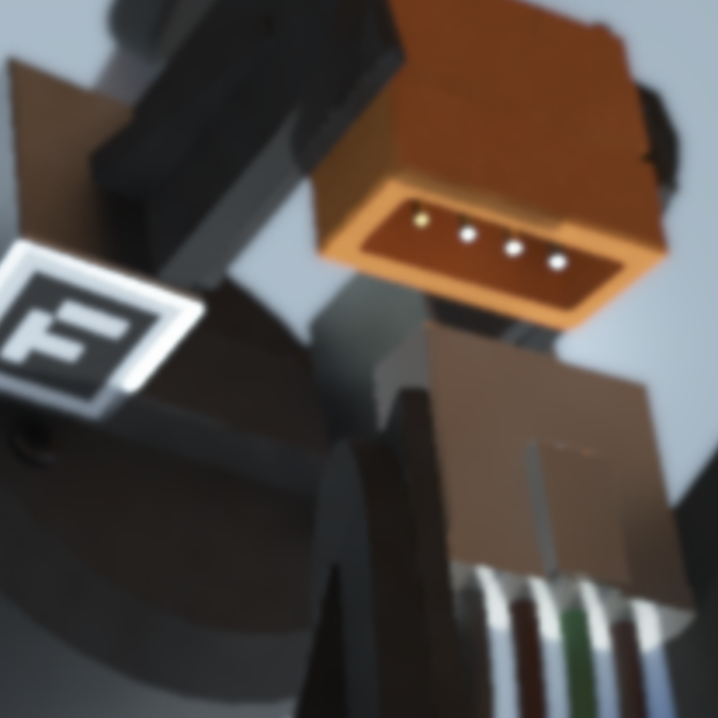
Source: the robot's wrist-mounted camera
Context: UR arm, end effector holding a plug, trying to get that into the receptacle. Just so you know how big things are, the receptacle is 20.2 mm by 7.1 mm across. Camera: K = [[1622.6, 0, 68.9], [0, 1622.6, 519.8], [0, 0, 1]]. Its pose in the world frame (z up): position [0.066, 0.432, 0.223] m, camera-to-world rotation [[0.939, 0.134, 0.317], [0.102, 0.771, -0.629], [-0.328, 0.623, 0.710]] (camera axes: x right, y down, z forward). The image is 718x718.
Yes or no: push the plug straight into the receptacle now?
Yes. It's lined up and straight, so slide it straight in.
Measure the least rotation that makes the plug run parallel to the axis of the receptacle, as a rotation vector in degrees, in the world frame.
[0, 0, 0]
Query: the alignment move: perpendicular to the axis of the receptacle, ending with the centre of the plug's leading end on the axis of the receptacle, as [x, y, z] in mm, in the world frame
[0.0, 0.0, 0.1]
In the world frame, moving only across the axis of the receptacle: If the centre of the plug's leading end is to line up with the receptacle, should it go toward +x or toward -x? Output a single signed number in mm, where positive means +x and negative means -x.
0.0
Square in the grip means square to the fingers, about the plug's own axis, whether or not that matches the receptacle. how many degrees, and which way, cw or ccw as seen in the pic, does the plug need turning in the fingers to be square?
22° ccw
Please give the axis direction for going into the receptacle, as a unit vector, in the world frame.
[0.03, -0.98, -0.22]
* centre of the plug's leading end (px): x=511, y=374
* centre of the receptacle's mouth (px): x=493, y=257
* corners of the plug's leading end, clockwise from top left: x=370, y=367, x=424, y=318, x=651, y=381, x=590, y=425
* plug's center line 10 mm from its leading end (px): x=530, y=495
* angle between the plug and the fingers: 0 degrees
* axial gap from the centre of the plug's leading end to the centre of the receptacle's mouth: 10.6 mm
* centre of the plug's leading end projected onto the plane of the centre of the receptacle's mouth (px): x=494, y=256
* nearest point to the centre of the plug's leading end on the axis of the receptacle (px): x=510, y=375
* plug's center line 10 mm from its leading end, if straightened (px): x=529, y=495
